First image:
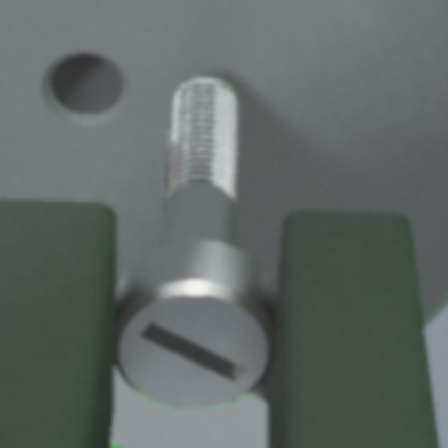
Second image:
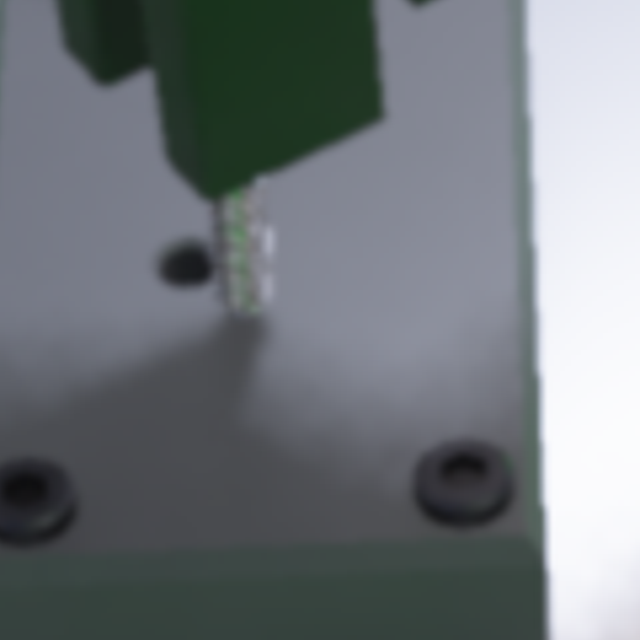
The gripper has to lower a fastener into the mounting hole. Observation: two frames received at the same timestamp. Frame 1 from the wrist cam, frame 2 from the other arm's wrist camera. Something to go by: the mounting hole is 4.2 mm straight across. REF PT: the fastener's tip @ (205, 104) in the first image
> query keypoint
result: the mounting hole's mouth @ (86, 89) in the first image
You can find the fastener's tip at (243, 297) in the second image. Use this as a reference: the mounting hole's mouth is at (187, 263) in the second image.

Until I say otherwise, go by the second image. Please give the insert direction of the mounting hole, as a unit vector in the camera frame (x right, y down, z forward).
[0.06, 0.60, 0.80]
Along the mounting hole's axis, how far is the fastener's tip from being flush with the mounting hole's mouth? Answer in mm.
1.8 mm
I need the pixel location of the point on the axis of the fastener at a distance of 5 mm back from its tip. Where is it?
(239, 240)
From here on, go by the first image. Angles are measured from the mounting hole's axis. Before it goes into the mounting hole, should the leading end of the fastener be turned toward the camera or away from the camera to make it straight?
toward
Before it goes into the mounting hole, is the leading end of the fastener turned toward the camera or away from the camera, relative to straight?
away
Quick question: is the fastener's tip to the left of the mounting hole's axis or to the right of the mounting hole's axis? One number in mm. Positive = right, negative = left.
7.0
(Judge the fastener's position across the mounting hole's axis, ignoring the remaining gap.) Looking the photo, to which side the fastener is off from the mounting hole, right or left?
Right
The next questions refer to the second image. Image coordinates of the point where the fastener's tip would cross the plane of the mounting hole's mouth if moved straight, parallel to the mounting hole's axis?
(245, 317)
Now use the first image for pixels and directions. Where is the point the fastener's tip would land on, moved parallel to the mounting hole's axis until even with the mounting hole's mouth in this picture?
(206, 87)
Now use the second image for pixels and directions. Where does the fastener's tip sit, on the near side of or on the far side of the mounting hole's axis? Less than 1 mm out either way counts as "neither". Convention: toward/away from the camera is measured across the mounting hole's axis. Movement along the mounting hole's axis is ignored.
near side
